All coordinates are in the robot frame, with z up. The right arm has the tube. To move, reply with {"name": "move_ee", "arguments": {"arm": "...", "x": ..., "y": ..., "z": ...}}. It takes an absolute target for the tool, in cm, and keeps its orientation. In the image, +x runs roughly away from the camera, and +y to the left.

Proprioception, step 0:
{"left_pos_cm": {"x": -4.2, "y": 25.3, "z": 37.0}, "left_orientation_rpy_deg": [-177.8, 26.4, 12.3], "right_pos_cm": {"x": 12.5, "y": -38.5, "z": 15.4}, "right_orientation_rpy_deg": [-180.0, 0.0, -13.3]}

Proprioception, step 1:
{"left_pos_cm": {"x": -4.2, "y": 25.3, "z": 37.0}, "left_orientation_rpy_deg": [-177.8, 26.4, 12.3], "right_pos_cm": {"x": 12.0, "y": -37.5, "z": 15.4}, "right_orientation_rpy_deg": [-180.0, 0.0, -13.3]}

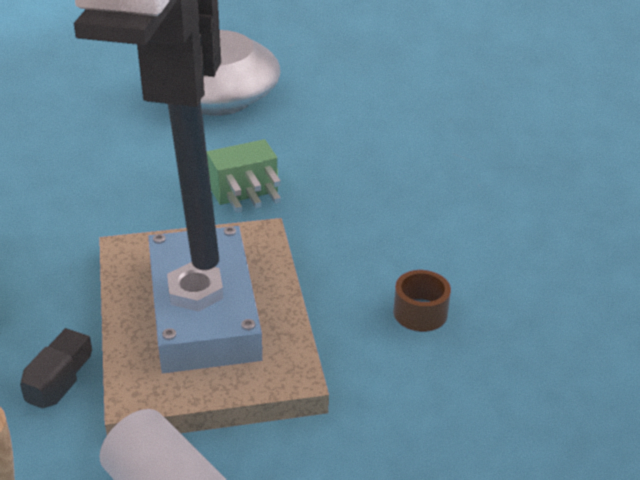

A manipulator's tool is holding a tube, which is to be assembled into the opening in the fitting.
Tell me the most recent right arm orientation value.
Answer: [-180.0, 0.0, -13.3]
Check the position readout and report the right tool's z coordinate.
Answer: 15.4
